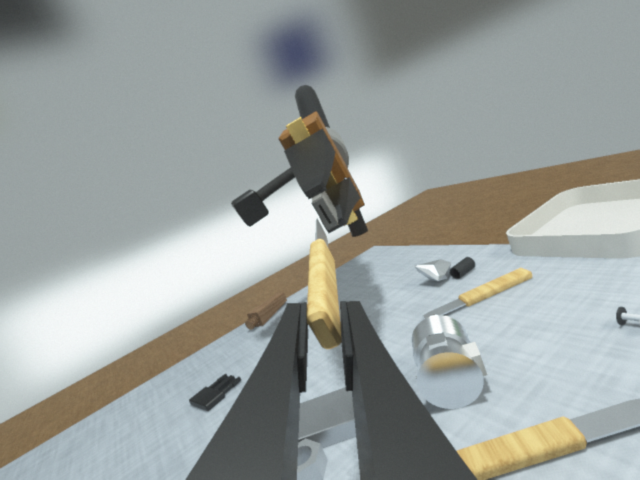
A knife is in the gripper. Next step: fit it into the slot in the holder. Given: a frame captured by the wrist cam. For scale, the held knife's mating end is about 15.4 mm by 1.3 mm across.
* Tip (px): (321, 226)
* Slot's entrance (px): (324, 214)
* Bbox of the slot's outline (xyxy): [317, 204, 331, 224]
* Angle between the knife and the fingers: 0°
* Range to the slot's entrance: 27.5 cm
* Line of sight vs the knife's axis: 21°
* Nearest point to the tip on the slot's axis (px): (325, 226)
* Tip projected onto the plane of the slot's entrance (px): (321, 213)
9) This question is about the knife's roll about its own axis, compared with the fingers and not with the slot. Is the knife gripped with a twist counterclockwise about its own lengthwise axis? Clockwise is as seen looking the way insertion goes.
Yes
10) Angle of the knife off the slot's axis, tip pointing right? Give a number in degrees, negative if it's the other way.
0
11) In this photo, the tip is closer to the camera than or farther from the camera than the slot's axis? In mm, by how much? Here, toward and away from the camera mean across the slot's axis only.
Closer, 1 mm
